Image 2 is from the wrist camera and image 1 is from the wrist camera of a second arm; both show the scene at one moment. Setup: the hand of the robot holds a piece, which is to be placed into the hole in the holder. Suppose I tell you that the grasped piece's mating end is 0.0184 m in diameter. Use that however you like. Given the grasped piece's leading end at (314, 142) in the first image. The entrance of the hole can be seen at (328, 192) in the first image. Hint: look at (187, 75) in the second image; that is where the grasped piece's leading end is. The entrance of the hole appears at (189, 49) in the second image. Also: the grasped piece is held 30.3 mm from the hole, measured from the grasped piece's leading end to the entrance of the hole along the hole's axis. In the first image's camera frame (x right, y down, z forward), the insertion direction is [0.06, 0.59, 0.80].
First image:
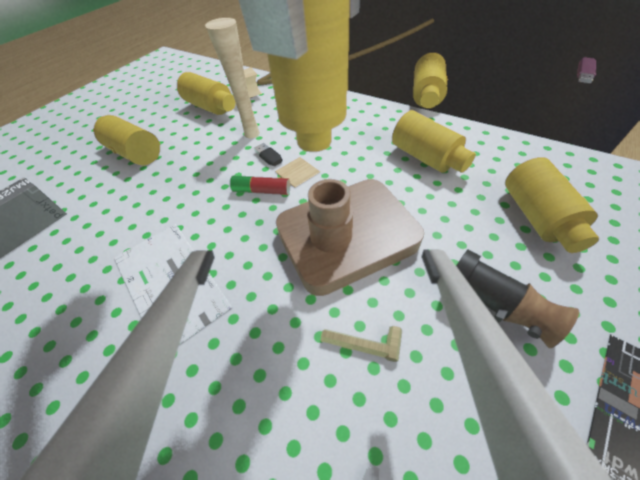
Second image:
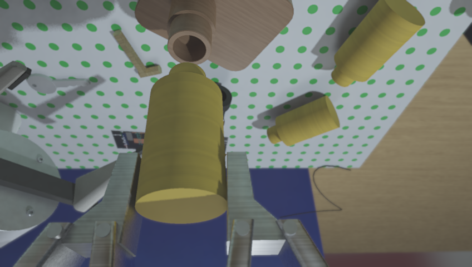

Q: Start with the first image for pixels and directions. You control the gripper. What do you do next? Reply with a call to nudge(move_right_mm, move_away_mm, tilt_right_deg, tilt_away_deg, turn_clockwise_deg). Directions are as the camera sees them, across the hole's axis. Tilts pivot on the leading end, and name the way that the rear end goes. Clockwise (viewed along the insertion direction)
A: nudge(5.8, -6.4, -1, -3, 0)
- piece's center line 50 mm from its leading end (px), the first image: (305, 28)
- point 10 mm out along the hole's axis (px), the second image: (188, 61)
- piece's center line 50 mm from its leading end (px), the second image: (184, 163)
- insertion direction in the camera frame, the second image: [-0.02, -0.82, 0.57]
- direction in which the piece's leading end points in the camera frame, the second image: [-0.07, -0.81, 0.58]
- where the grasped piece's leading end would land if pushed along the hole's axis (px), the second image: (191, 37)
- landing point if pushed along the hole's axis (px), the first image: (318, 186)
